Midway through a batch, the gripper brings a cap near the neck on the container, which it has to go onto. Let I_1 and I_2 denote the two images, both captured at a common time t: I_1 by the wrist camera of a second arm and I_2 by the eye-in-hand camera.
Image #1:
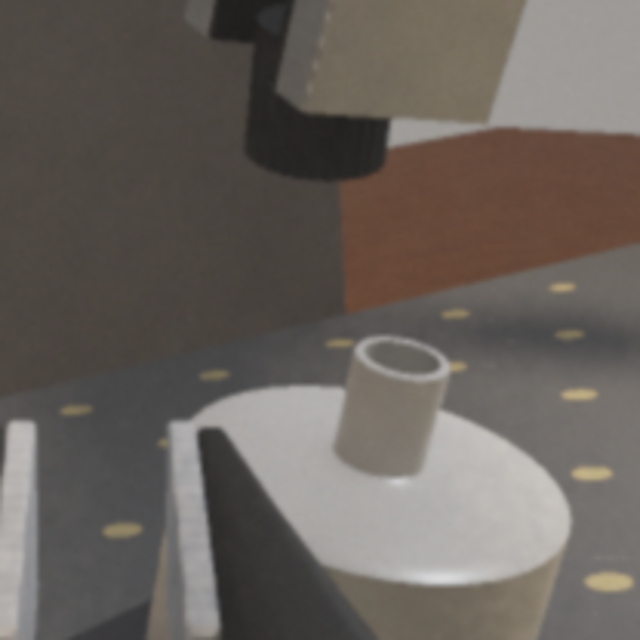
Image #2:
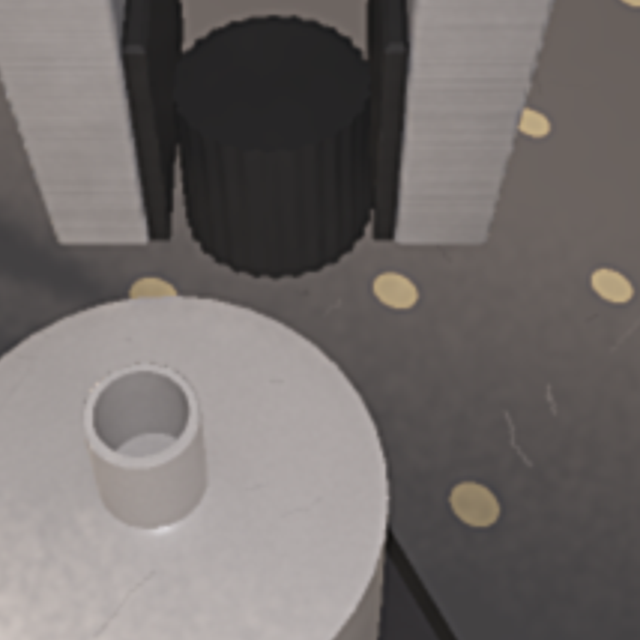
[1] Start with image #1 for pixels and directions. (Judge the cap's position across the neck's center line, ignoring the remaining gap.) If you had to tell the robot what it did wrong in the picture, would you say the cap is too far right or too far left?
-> I'd say it's too far left.
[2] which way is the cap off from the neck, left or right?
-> left
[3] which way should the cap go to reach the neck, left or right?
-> right
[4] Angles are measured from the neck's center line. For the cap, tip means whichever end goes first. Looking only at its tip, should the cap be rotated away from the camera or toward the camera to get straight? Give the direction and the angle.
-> Toward the camera, 3.6°
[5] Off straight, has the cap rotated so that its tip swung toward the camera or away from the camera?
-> Away from the camera
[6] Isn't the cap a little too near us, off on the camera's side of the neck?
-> No
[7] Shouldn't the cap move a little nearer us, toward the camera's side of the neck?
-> Yes
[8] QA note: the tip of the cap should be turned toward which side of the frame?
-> Left
